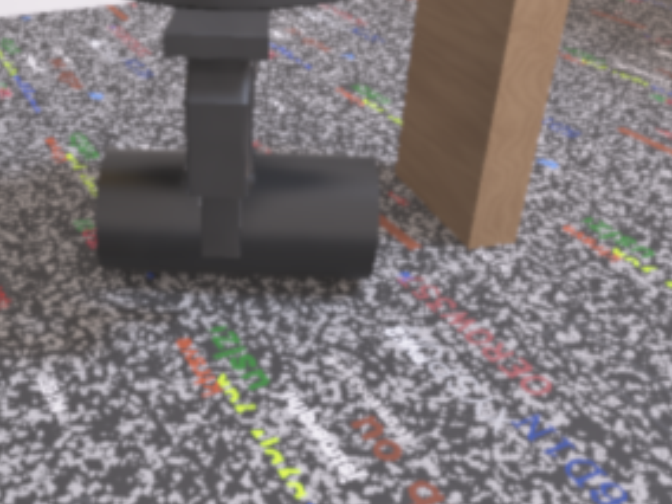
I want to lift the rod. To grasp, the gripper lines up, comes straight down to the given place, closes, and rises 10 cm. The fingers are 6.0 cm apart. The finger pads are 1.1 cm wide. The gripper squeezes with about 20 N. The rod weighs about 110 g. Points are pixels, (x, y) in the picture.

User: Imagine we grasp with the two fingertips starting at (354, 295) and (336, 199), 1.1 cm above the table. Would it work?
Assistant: Yes.
